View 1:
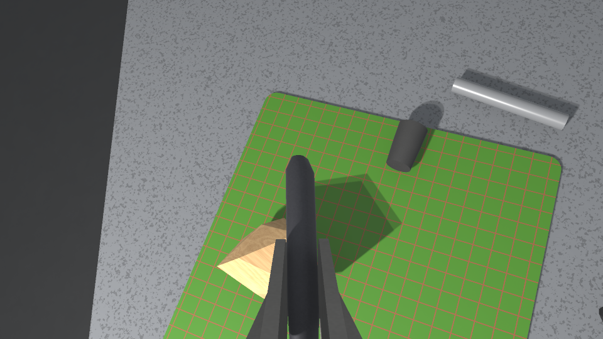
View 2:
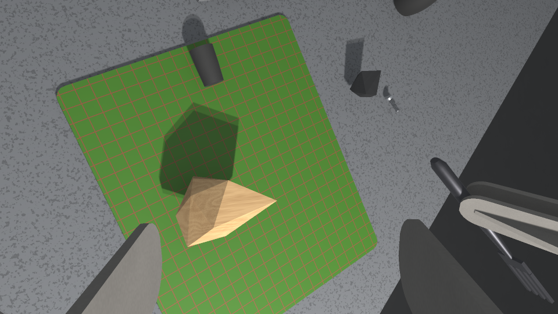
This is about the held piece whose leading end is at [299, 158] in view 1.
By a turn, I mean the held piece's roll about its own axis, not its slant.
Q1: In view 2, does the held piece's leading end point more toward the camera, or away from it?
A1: Toward
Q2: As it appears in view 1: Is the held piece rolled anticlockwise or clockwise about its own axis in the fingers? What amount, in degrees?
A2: Anticlockwise, 27.3°
